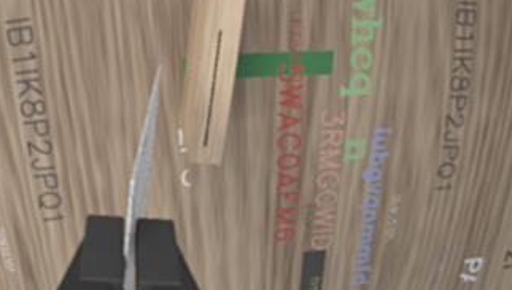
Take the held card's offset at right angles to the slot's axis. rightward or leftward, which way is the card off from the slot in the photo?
leftward

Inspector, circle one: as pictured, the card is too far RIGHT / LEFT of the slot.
Left

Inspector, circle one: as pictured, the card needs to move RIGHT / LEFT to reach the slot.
Right

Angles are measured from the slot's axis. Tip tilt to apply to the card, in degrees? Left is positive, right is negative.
+8°

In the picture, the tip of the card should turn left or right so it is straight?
left
